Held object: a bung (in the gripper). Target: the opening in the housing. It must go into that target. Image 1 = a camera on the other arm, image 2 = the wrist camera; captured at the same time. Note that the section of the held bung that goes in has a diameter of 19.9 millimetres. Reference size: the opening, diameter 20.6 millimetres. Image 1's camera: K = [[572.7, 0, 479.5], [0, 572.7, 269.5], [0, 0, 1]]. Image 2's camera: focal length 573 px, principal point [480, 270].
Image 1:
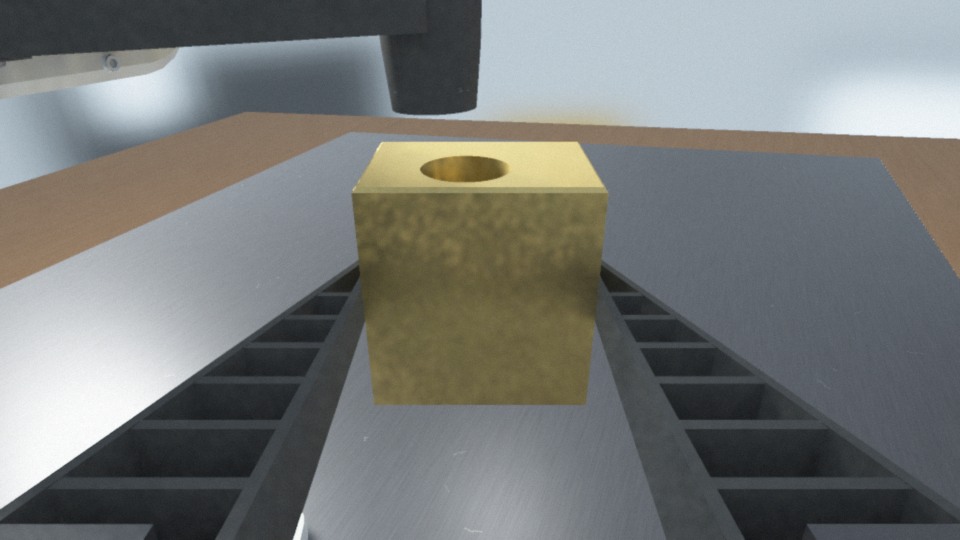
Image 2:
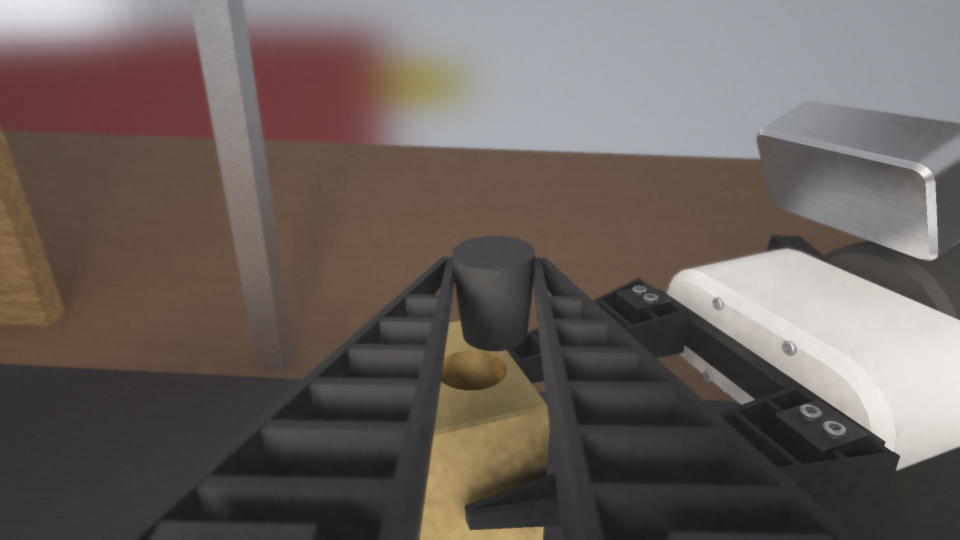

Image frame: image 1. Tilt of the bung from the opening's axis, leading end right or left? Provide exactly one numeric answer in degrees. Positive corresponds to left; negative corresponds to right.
-1.3
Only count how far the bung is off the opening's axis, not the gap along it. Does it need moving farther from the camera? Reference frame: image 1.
Yes.
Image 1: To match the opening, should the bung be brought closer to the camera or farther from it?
Farther
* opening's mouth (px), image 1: [465, 168]
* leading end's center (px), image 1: [434, 107]
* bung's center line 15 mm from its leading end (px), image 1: [430, 29]
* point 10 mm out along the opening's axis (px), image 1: [465, 123]
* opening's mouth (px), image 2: [471, 369]
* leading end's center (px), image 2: [494, 333]
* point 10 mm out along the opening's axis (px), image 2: [471, 339]
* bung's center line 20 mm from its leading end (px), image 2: [493, 267]
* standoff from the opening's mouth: 14.4 mm
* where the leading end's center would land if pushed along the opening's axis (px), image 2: [494, 377]
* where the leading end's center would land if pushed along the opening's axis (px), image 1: [437, 174]
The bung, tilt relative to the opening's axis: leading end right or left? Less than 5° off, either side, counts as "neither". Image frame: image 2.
neither
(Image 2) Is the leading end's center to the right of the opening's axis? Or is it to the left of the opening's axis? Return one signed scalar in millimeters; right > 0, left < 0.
6.6
